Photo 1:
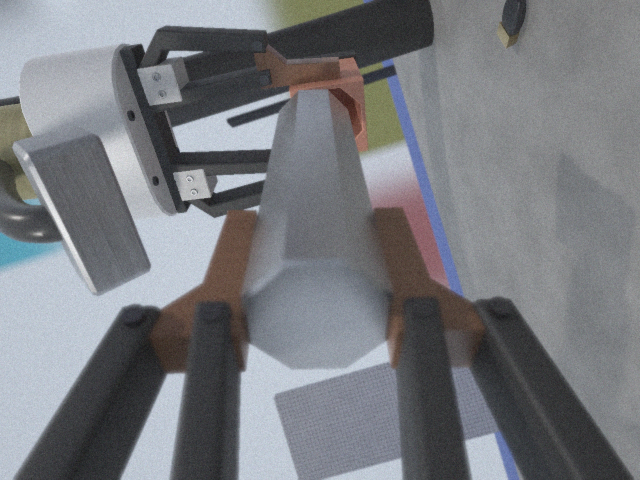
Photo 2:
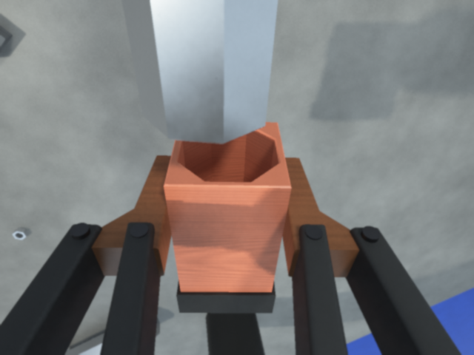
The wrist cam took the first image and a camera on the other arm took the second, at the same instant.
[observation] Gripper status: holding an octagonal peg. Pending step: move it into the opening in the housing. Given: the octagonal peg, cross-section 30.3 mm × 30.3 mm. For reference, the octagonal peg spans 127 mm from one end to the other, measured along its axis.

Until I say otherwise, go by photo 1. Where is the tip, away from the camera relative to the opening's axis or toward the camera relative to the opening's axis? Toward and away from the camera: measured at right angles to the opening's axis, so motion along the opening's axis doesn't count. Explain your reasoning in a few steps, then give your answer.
Photo 1: tip at (313, 123), opening at (330, 121)
Photo 2: tip at (207, 112), opening at (228, 149)
Let g be the gap along the axis, d the offset away from photo 1's camera, and s the offset to the right in photo 1
s ≈ -7.8 mm
In photo 1 it looks -0.1 mm out along the axis: 0.31 g + 0.95 d + 0.06 s = -0.1
In photo 2 it looks 9.6 mm out along the axis: 0.82 g - 0.03 d + 0.58 s = 9.6
Solving: g = 17.0 mm, d = -5.2 mm
Final answer: Toward

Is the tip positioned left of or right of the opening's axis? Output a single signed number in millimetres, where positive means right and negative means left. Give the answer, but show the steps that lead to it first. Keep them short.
Tip at (313, 123), opening at (330, 121)
Gap along the axis ≈ 17.0 mm
Pushed straight in, it lands at (313, 112)
Its miss has a component of 16.1 px left
Scale that way ≈ 2.06 px/mm
Offset = 16.1 / 2.06 = 7.8 mm
Final answer: -7.8
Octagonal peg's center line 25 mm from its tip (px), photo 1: (314, 143)
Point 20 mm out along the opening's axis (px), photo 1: (332, 135)
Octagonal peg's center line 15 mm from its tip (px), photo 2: (206, 53)
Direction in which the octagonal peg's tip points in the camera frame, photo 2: [-0.03, 0.76, 0.65]
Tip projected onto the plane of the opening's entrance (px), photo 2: (209, 163)
